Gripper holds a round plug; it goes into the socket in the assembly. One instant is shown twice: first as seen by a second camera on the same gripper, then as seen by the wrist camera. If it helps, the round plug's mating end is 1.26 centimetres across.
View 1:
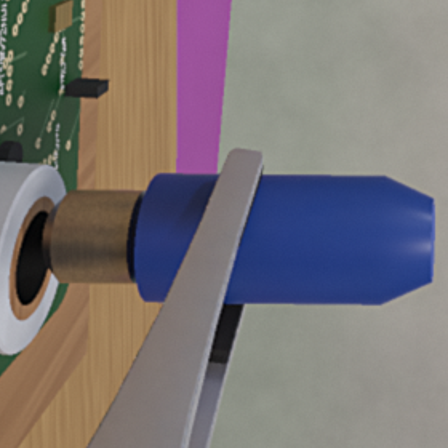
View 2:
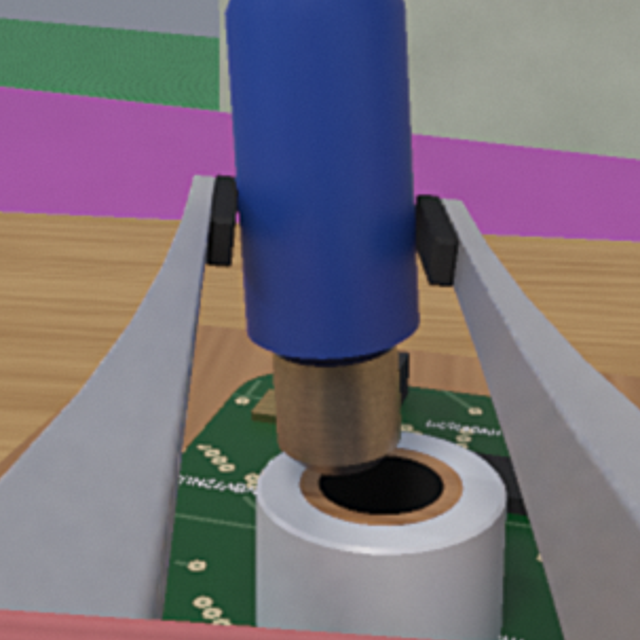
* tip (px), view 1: x=55, y=235
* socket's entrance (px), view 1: x=34, y=257
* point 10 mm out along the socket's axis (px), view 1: x=105, y=262
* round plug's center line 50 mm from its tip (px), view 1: x=411, y=239
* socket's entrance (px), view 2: x=381, y=484
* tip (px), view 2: x=340, y=454
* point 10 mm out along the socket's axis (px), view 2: x=382, y=392
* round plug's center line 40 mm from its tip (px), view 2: x=318, y=69
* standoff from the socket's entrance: 3.4 mm
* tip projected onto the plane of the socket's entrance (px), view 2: x=340, y=484
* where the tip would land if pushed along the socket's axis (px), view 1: x=31, y=234

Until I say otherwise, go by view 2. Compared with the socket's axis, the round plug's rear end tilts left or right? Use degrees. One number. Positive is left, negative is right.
3.8

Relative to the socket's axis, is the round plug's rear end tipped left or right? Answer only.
left

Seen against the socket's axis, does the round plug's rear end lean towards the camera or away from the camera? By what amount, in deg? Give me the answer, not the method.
away, 0.1 degrees

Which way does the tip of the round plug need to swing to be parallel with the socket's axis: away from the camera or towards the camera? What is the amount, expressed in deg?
away, 0.1 degrees

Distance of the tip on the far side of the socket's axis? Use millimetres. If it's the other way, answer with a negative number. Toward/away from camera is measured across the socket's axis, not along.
-0.3

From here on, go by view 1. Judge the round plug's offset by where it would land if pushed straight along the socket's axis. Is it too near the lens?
Yes

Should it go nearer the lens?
No
